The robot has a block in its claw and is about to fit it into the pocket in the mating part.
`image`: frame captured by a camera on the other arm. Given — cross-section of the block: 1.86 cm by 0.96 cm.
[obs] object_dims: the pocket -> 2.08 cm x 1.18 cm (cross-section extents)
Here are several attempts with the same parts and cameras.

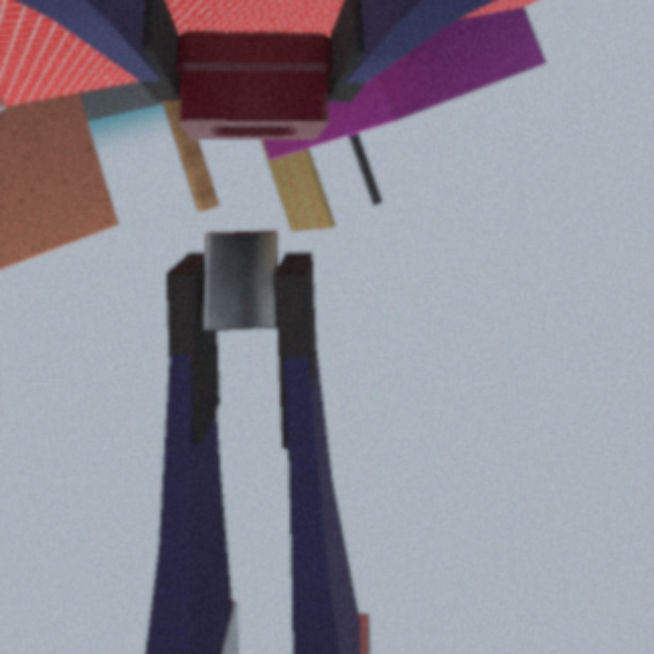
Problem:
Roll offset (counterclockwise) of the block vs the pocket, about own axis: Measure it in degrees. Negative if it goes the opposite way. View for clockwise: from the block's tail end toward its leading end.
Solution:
-1
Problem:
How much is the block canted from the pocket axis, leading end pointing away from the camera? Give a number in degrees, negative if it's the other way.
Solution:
0
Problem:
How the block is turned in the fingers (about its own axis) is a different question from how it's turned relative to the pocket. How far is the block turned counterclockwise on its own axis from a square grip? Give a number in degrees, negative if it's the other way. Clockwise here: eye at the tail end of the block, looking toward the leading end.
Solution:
-13
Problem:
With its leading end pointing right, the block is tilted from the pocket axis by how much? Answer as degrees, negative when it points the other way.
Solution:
-1
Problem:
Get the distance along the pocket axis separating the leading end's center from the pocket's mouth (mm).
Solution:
26.7 mm

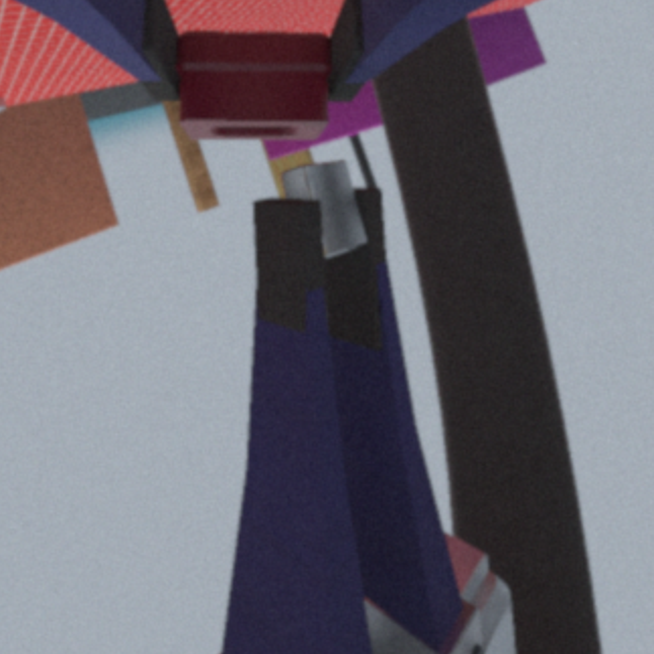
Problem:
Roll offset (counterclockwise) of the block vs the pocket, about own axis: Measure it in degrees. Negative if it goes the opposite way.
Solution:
-41
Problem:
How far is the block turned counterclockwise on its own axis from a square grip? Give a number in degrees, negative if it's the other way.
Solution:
0
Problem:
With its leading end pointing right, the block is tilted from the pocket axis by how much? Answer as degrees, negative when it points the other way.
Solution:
-12
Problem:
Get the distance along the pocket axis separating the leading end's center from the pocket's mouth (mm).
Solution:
10.0 mm

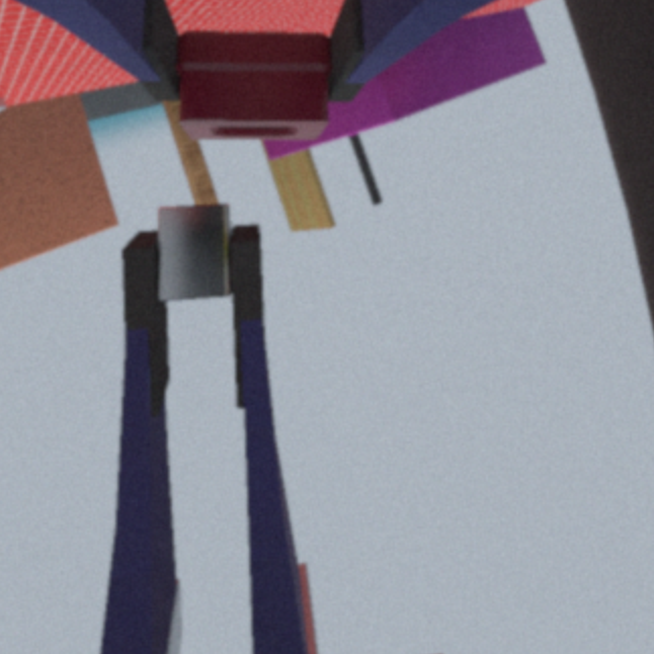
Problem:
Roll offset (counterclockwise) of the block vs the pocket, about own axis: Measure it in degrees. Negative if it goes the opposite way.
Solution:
1
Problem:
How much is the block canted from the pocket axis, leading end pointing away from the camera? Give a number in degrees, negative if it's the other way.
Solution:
1
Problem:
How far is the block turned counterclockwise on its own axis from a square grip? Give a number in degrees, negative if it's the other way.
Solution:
1
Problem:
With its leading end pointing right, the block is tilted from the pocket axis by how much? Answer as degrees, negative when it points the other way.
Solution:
-3
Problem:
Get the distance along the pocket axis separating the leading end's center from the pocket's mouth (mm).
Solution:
20.0 mm

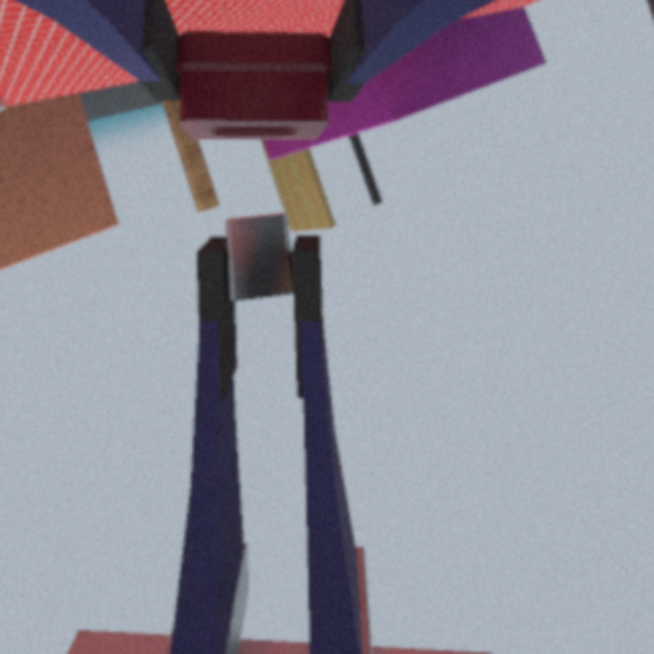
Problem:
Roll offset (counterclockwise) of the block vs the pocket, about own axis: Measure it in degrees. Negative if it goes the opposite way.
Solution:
1
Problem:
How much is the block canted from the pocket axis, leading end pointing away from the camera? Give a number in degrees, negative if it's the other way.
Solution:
5
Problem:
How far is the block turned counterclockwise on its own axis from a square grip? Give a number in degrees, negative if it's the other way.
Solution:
-8
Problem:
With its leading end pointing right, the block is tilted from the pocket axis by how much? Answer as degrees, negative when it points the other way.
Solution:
-5
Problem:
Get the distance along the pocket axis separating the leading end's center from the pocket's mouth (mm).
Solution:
22.9 mm

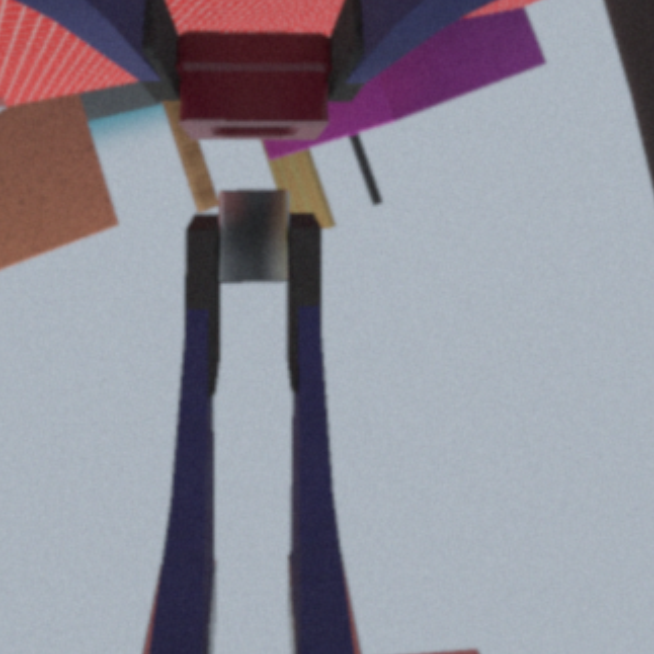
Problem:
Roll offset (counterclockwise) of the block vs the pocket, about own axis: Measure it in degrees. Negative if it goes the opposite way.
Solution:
0
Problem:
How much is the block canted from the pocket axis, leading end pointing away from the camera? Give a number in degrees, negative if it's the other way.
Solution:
0
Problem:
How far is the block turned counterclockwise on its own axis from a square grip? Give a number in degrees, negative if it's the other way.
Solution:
0
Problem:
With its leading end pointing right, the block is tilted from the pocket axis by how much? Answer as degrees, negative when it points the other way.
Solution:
0
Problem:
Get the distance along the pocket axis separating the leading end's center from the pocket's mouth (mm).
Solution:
16.3 mm

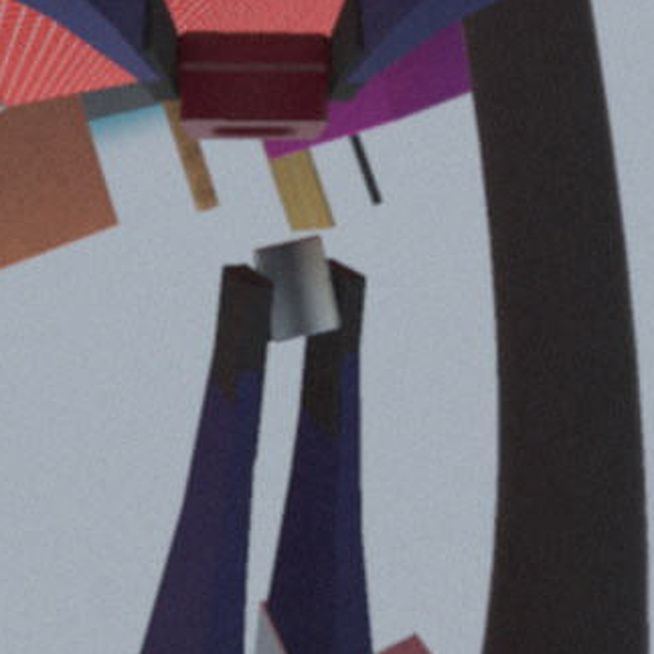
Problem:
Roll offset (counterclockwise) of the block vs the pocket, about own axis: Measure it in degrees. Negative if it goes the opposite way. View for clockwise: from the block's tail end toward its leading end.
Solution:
1
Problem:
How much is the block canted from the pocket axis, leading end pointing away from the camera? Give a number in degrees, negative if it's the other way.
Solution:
-1
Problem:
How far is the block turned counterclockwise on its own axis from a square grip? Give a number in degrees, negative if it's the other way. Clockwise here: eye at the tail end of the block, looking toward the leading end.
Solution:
27
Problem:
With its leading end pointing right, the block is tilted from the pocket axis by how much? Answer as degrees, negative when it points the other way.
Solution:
-11
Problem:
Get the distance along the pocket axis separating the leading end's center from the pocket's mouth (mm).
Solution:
29.8 mm

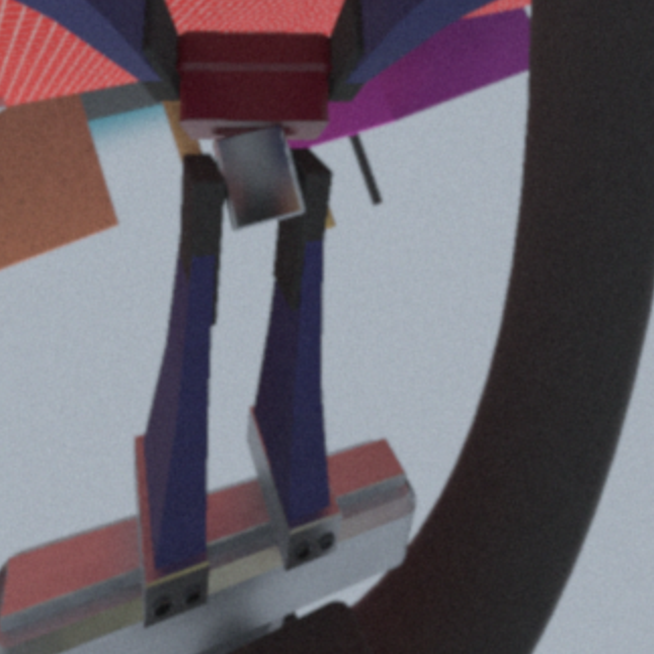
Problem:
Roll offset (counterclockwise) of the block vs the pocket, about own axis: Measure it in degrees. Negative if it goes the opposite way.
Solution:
-1
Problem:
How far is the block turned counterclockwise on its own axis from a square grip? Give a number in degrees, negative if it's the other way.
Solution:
15
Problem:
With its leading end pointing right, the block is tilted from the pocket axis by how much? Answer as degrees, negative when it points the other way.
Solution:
-14
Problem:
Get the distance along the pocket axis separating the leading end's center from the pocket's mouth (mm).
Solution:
2.3 mm

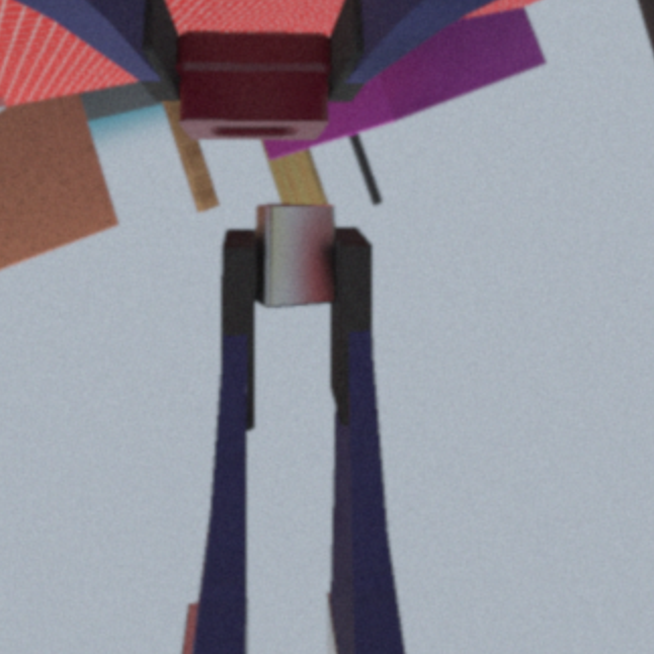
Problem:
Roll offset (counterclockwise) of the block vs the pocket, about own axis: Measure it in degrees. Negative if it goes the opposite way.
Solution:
-19
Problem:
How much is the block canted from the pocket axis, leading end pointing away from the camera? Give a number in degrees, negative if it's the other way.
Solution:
0
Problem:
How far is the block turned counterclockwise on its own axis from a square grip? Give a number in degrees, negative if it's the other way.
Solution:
-19
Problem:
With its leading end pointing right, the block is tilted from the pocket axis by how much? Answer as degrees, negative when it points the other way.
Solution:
0
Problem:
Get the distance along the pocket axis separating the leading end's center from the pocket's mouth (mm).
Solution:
20.4 mm
